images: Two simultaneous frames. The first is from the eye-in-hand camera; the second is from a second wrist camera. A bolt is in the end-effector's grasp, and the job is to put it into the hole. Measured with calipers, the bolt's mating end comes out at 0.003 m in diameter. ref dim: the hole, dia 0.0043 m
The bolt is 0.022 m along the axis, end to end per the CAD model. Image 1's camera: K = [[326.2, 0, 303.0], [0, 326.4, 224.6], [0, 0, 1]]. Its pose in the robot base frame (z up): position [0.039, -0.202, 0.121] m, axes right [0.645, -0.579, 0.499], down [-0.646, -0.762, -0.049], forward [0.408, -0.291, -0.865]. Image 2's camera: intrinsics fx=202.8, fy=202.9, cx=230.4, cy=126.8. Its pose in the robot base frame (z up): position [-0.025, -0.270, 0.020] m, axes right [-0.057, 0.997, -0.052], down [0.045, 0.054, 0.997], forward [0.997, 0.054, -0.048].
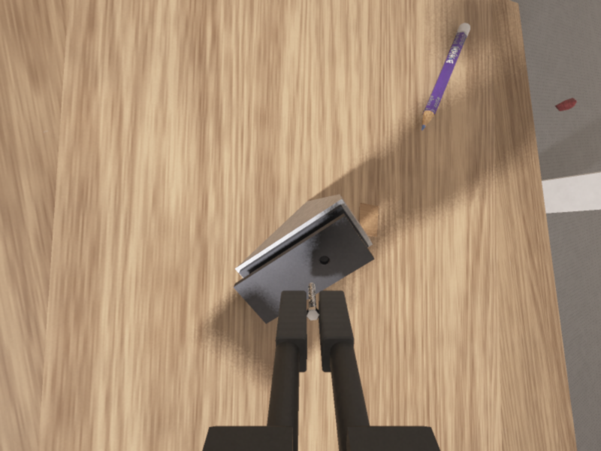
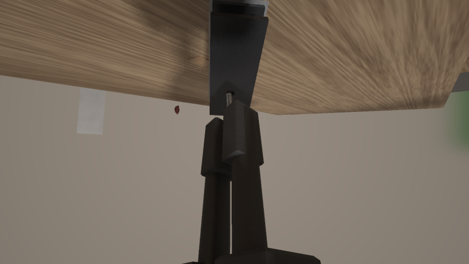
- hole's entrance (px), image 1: [324, 261]
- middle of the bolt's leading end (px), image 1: [311, 285]
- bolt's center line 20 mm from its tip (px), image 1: [312, 311]
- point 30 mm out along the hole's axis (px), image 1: [329, 297]
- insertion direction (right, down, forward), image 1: [0.00, -0.35, 0.94]
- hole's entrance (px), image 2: [230, 93]
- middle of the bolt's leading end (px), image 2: [228, 94]
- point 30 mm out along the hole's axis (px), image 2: [230, 132]
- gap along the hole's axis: 11.0 mm
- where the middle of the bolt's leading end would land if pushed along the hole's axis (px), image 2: [229, 81]
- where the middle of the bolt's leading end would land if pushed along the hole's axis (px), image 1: [311, 273]

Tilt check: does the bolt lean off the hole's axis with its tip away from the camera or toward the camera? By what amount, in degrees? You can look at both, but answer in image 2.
toward, 1°

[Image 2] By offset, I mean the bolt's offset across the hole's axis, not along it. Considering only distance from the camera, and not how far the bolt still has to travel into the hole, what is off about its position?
It is too close to the camera

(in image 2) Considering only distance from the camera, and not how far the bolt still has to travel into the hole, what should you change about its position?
Move it farther from the camera
